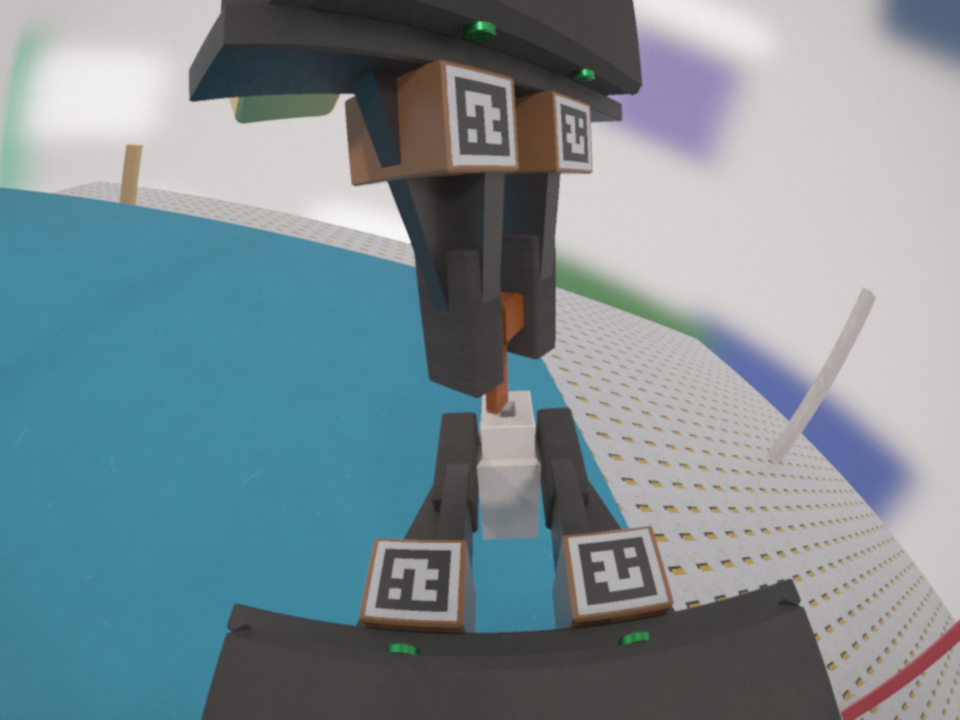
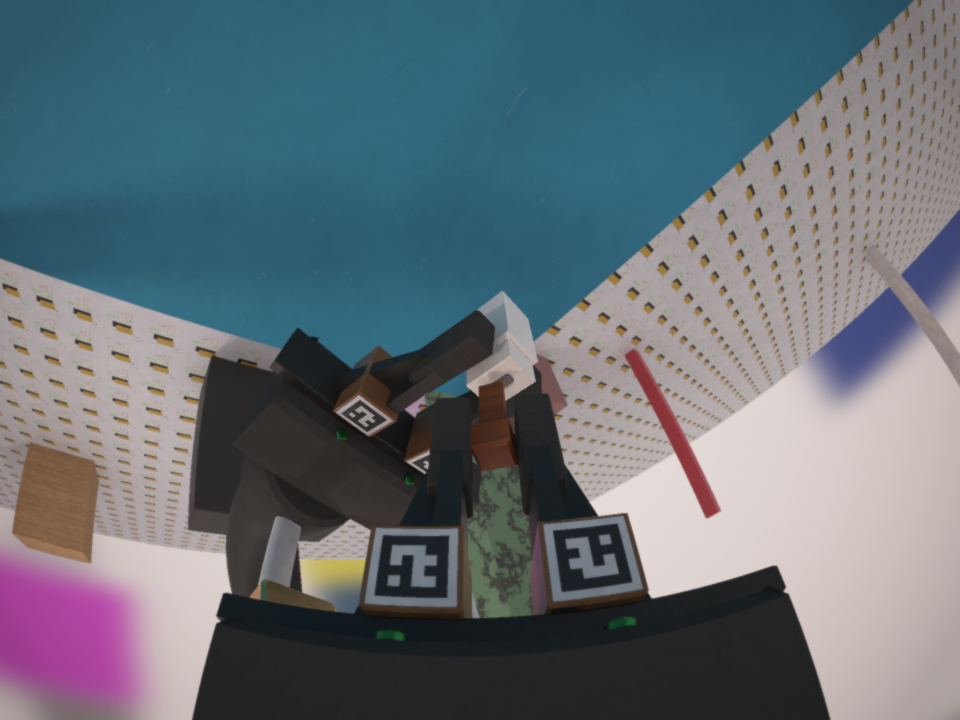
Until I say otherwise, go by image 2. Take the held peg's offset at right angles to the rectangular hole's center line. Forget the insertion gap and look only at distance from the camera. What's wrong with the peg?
Too close to the camera.

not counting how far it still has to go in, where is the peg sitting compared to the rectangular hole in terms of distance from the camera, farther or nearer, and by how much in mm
nearer, 1 mm

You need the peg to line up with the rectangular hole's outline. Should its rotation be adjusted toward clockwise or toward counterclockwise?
It should be adjusted toward counterclockwise.

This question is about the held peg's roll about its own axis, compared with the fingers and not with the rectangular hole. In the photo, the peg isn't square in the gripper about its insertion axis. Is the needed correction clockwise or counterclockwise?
Clockwise

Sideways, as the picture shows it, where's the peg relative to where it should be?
Too far left
